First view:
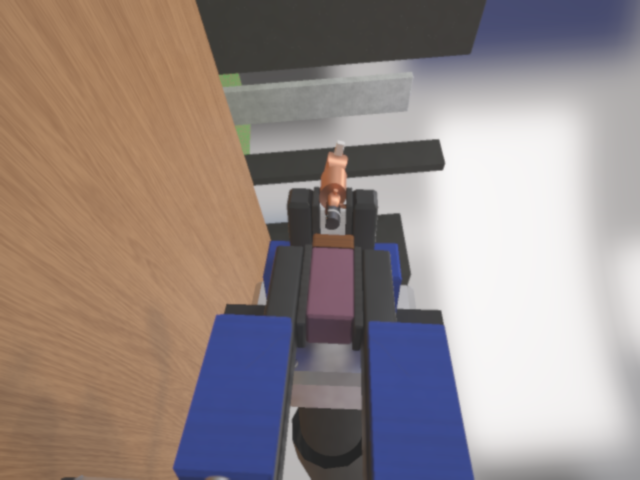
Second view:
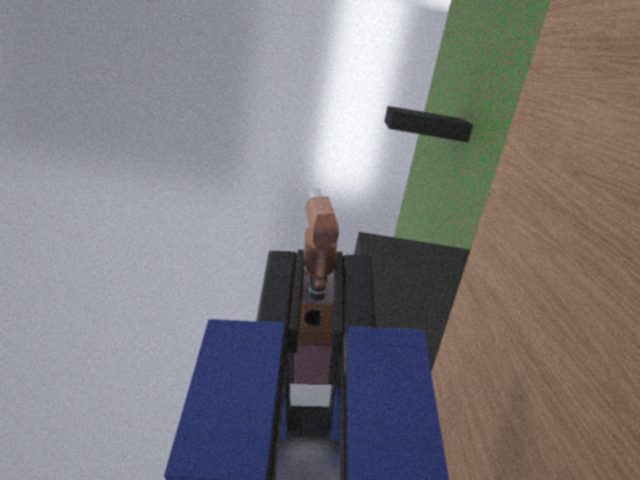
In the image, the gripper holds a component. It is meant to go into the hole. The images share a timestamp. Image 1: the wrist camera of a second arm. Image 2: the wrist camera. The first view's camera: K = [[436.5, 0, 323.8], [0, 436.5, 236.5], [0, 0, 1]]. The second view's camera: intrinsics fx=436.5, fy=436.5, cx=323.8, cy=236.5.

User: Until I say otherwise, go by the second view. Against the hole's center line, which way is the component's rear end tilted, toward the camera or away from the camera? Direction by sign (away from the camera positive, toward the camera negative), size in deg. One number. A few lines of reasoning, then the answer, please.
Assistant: Tip at (318, 294)
30 mm back along its center line: (321, 224)
If it were straight, that would be at (321, 226)
The difference has a component of 2.0 px away from the camera
At about 2.21 px/mm, that's 2.0 / 2.21 = 0.9 mm
Its rear end leans asin(0.9 / 30) = 2° that way, so its tip points toward the camera
Answer: 2
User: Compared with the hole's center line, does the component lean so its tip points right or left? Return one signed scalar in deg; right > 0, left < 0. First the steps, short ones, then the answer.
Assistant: Tip at (318, 294)
30 mm back along its center line: (321, 224)
If it were straight, that would be at (321, 226)
The difference has a component of 0.3 px left
At about 3.42 px/mm, that's 0.3 / 3.42 = 0.1 mm
Its rear end leans asin(0.1 / 30) = 0° that way
Answer: 0
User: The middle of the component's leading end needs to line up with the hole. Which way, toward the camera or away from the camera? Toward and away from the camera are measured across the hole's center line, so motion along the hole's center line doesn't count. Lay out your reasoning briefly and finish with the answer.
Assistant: Tip at (318, 294), hole at (314, 317)
Gap along the axis ≈ 8.6 mm
Pushed straight in, it lands at (317, 310)
Its miss has a component of 7.6 px away from the camera
Scale that way ≈ 2.3 px/mm
Offset = 7.6 / 2.3 = 3.3 mm
Answer: Toward
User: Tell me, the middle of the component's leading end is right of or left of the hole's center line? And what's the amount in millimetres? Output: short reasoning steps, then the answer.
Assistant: Tip at (318, 294), hole at (314, 317)
Gap along the axis ≈ 8.6 mm
Pushed straight in, it lands at (317, 310)
Its miss has a component of 2.4 px right
Scale that way ≈ 2.88 px/mm
Offset = 2.4 / 2.88 = 0.8 mm
Answer: Right, 0.8 mm
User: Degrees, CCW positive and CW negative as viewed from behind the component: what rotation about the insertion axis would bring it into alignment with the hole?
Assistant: -11°
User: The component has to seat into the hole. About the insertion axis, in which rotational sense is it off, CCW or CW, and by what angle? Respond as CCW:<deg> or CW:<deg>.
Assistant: CCW:11
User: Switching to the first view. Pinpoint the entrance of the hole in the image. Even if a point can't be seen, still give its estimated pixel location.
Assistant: (333, 248)
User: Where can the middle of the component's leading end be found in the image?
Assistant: (331, 224)
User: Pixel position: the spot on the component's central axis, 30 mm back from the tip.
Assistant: (334, 172)
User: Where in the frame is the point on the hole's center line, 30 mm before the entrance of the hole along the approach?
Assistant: (335, 194)
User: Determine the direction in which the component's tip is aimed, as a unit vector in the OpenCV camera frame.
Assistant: [-0.05, 0.69, -0.72]
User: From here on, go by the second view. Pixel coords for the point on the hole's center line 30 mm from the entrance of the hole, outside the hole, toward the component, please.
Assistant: (317, 255)
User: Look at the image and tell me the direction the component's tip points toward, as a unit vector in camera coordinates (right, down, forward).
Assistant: [-0.04, 0.76, 0.64]
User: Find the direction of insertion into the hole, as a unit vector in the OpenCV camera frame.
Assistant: [-0.05, 0.75, 0.67]
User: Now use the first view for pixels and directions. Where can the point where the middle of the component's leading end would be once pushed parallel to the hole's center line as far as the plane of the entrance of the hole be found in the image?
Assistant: (330, 240)
